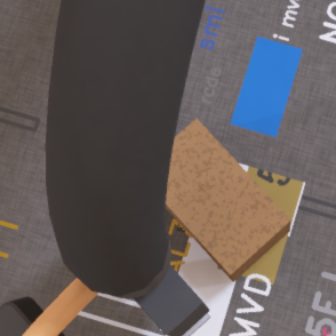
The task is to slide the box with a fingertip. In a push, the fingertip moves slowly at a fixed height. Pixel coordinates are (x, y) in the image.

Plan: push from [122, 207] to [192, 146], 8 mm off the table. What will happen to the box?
It slides, and turns clockwise by about 40° (seen from above).
